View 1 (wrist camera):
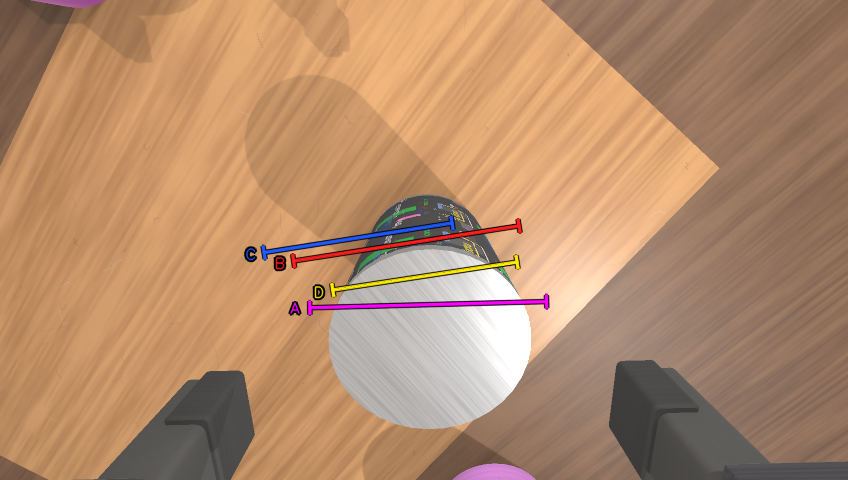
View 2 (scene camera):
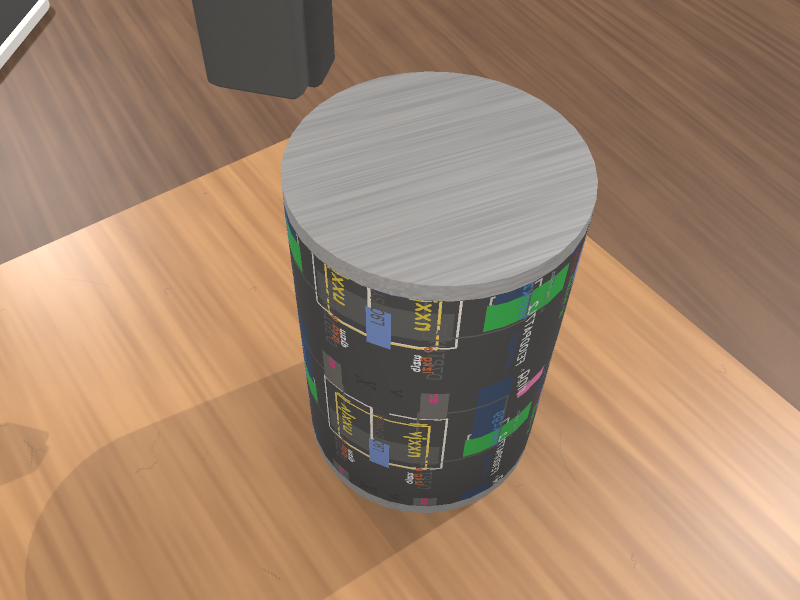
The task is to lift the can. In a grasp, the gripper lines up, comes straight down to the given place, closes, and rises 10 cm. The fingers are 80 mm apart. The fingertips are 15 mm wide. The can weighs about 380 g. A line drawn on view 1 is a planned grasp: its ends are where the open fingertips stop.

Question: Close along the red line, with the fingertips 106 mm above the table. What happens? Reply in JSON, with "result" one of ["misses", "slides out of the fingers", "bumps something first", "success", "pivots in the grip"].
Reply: {"result": "slides out of the fingers"}
